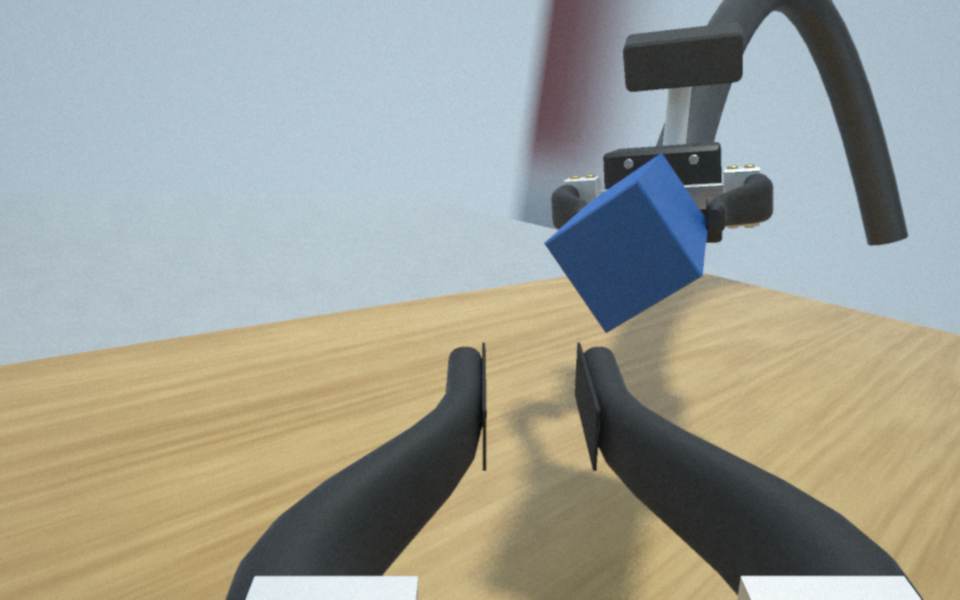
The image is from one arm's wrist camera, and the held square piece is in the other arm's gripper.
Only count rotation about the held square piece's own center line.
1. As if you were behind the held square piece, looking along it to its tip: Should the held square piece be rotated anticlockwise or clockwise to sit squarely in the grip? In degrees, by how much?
anticlockwise, 31 deg
